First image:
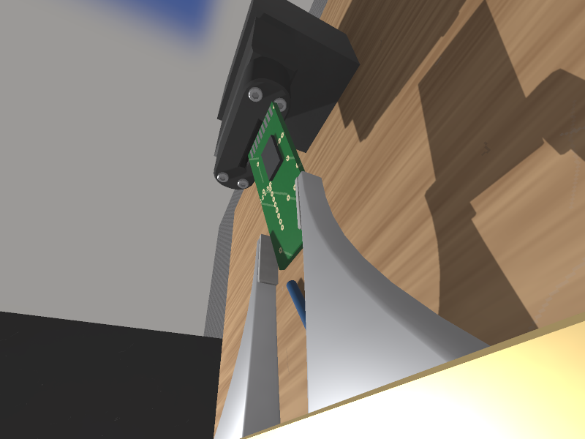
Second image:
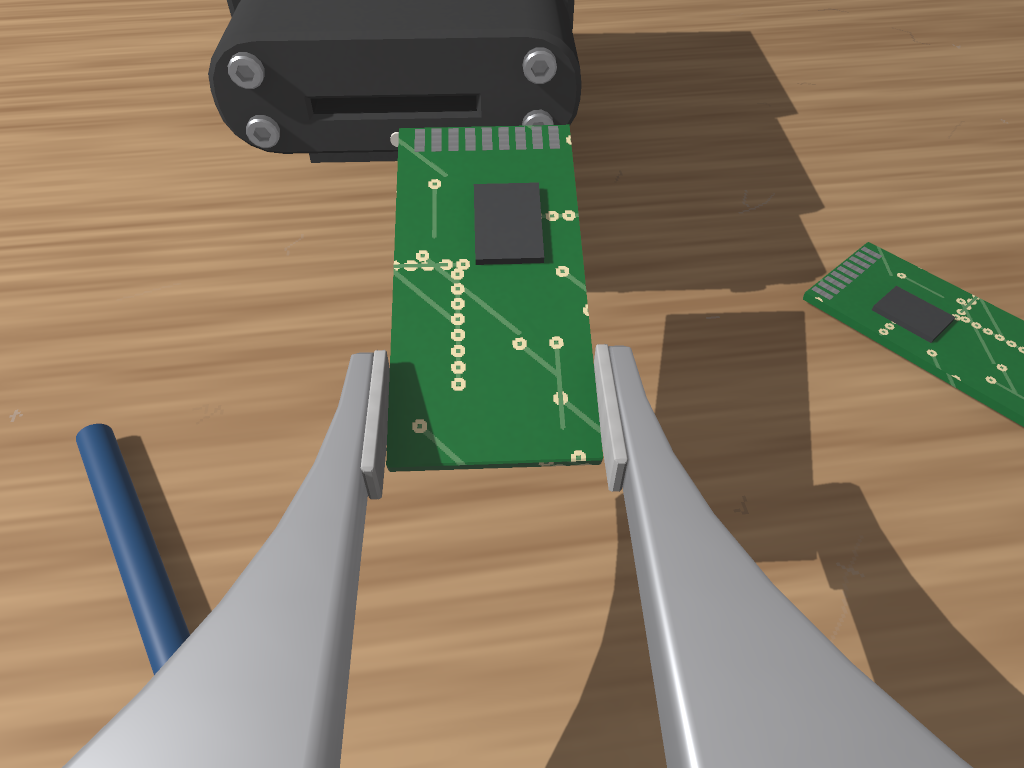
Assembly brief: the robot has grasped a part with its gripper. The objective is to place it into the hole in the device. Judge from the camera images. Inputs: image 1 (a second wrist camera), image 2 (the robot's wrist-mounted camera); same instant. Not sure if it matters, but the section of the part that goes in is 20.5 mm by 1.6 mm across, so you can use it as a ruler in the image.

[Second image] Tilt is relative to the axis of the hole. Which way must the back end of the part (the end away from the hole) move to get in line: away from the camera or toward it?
Toward it
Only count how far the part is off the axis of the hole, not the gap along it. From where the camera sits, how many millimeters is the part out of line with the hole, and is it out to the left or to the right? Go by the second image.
11 mm, to the right
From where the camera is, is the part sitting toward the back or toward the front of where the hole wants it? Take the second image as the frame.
front
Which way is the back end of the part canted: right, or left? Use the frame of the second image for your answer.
It's canted right.
